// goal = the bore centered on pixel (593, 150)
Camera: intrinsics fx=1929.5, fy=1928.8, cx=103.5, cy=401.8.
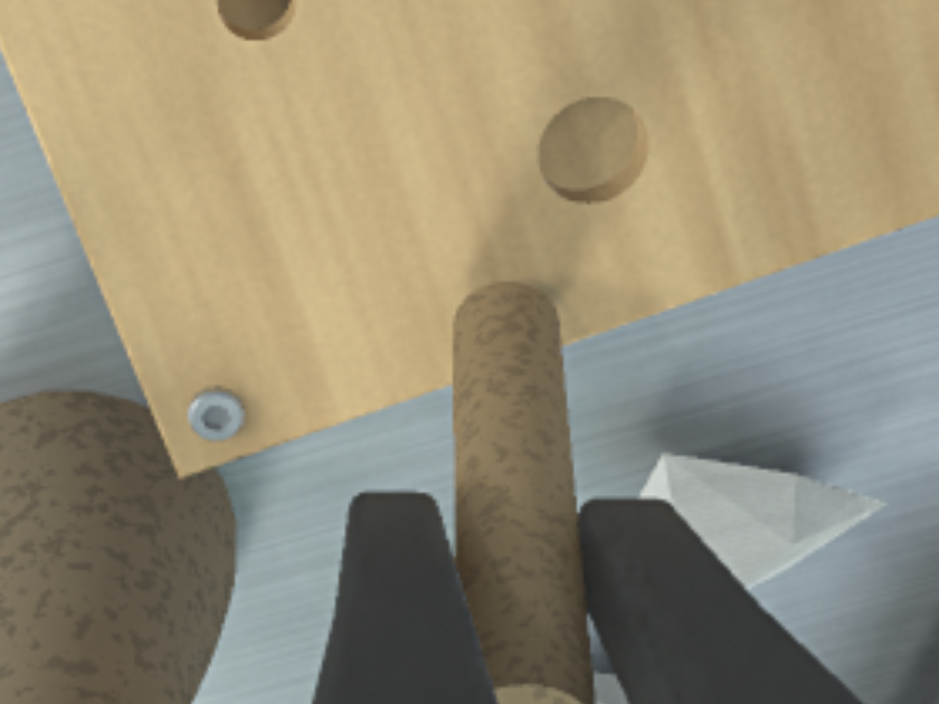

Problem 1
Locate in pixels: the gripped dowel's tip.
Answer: (506, 326)
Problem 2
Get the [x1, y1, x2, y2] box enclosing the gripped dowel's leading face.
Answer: [453, 281, 559, 371]
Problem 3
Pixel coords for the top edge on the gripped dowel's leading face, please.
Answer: (510, 281)
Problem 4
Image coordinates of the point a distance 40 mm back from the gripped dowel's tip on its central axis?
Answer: (520, 615)
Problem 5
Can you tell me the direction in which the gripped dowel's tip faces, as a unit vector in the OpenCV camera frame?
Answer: [0.15, -0.54, 0.83]
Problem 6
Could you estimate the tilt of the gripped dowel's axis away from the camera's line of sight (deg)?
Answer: 30.5 degrees
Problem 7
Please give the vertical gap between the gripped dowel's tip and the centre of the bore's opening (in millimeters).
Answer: 4 mm
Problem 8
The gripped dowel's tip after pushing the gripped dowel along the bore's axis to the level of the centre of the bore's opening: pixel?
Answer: (498, 311)
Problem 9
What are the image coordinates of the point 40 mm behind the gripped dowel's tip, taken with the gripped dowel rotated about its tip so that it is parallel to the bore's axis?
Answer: (615, 541)
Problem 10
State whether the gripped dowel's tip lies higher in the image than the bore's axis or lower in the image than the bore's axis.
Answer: Lower
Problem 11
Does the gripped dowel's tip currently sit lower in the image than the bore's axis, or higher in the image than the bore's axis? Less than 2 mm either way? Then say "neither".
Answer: Lower
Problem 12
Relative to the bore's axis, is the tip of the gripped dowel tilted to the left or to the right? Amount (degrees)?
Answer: Right, 8.3 degrees
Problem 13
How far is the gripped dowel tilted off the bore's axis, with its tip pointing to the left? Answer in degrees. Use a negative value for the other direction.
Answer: -8.3
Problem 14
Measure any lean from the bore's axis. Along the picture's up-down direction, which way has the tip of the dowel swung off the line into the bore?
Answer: Upward
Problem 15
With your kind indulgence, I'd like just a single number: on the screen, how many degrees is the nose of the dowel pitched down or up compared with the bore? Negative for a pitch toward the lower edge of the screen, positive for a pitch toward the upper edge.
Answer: +9.1°
